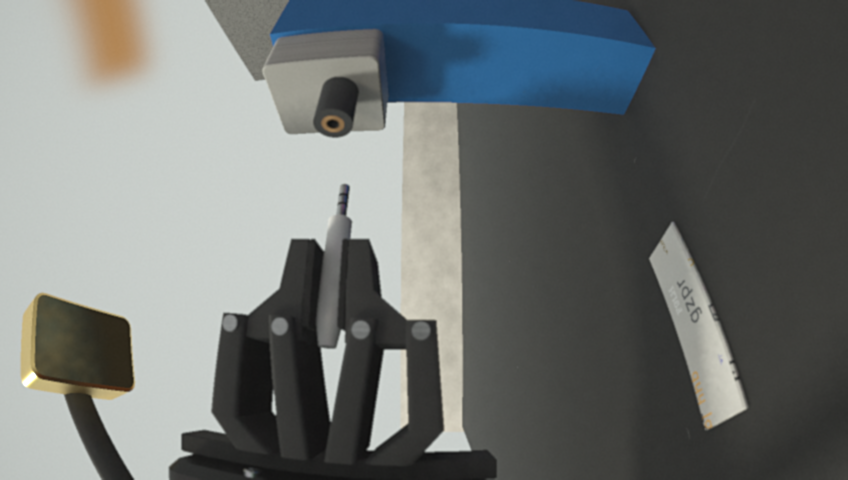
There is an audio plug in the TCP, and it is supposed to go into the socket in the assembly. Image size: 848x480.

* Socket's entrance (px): (332, 123)
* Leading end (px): (345, 185)
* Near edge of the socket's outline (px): (333, 119)
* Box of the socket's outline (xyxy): [326, 119, 339, 128]
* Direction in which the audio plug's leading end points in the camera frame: [0.00, -0.88, 0.48]
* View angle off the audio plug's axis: 54 deg
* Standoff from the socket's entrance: 2 mm
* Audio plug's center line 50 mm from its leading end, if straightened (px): (328, 331)
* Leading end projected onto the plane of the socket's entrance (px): (345, 180)
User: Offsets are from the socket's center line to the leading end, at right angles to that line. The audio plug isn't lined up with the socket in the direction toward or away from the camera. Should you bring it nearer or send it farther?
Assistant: Nearer
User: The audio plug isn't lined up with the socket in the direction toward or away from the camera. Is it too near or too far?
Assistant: Too far
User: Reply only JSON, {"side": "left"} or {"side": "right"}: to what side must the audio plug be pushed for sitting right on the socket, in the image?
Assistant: {"side": "left"}
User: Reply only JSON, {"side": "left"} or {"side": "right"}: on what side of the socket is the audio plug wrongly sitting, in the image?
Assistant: {"side": "right"}
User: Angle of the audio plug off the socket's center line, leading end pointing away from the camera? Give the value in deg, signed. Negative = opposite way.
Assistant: 0
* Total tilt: 0 deg
